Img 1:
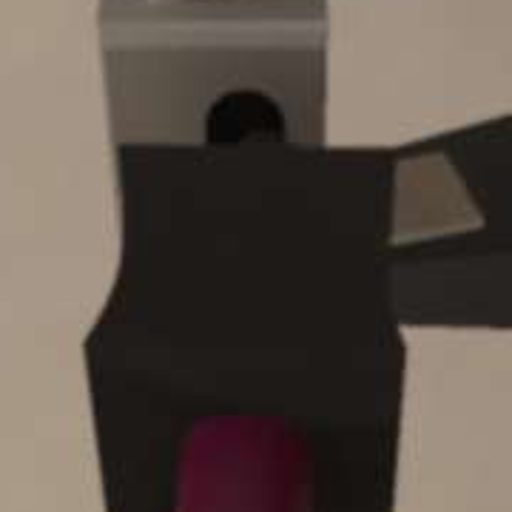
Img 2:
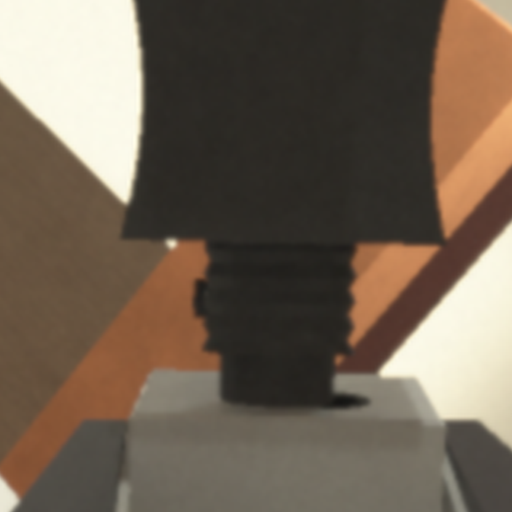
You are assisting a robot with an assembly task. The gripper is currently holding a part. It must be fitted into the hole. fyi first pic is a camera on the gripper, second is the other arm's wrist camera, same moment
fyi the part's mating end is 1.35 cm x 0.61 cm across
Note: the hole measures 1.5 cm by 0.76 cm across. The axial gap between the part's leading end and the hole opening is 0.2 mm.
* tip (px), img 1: [265, 180]
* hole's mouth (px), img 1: [246, 155]
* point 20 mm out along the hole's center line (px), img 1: [242, 264]
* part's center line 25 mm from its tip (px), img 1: [257, 320]
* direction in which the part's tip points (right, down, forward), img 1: [0.02, -0.76, 0.65]
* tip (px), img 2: [276, 401]
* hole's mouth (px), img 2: [302, 399]
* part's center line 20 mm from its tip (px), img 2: [280, 229]
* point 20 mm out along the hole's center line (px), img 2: [307, 230]
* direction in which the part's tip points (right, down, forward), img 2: [-0.01, 0.99, 0.17]
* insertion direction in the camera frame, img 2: [-0.01, 0.98, 0.19]
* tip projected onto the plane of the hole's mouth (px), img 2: [276, 402]
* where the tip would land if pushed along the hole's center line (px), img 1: [265, 179]
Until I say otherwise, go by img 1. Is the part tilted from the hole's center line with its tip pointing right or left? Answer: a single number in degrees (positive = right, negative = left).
+1
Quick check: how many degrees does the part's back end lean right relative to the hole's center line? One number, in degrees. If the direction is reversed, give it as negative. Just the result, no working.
-1
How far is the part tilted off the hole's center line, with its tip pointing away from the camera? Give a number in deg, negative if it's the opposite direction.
0
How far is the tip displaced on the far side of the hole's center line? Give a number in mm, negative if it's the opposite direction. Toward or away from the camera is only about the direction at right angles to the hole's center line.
+3
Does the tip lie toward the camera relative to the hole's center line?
no
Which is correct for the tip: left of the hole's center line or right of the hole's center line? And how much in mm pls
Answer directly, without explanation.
2 mm right
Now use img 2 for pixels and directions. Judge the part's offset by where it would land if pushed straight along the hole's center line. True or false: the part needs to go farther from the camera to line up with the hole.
True
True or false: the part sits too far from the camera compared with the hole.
False
